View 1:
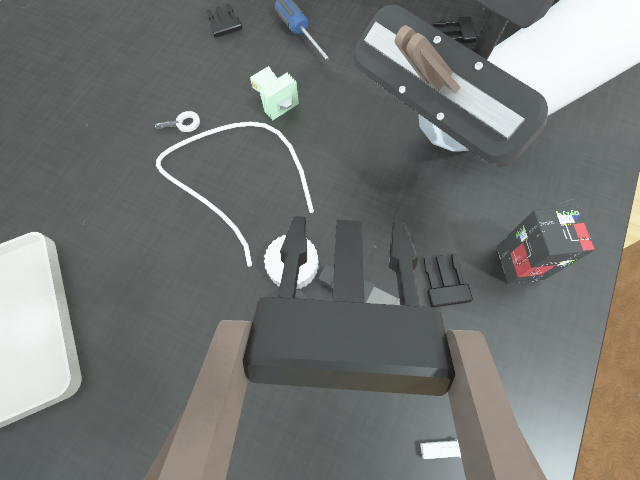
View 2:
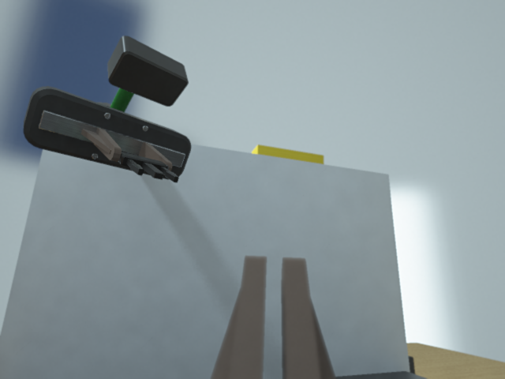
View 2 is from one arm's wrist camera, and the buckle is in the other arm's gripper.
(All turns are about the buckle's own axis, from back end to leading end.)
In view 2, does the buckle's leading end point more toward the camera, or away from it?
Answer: toward

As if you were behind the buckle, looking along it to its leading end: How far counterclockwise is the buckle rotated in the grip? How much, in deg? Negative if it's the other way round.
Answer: -1.8

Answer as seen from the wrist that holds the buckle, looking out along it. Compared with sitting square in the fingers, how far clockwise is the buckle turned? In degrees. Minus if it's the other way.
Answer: 1.8

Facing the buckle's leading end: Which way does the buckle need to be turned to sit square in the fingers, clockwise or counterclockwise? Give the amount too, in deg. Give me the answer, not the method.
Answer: 1.8° clockwise

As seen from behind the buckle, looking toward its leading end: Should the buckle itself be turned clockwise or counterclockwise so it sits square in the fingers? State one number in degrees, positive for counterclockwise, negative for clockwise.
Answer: 1.8
